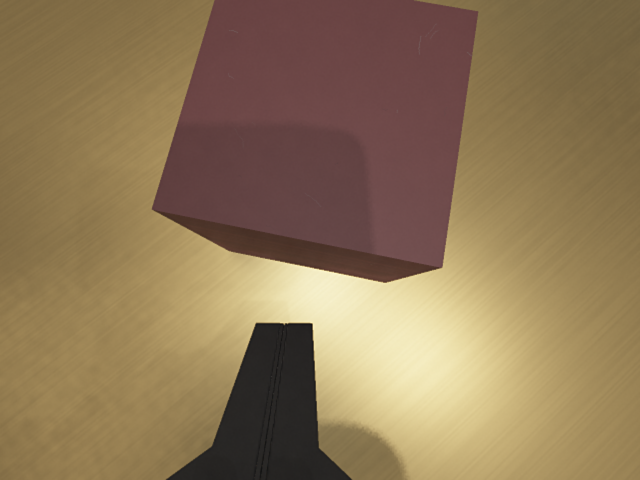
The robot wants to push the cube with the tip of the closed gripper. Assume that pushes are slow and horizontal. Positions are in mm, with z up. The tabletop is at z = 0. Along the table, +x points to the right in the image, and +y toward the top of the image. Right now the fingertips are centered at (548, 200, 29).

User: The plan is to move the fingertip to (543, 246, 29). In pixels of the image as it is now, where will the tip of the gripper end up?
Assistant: (270, 187)

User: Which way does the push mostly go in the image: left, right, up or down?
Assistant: up

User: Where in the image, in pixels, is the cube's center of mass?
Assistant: (323, 161)

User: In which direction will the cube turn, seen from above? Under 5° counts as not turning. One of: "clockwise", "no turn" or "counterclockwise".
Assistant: clockwise

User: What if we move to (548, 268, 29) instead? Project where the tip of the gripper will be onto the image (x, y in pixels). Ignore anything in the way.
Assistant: (288, 122)

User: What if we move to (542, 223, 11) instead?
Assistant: (274, 268)

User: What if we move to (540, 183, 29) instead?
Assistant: (253, 405)

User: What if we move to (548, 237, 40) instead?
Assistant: (284, 204)

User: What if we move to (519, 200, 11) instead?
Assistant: (203, 335)
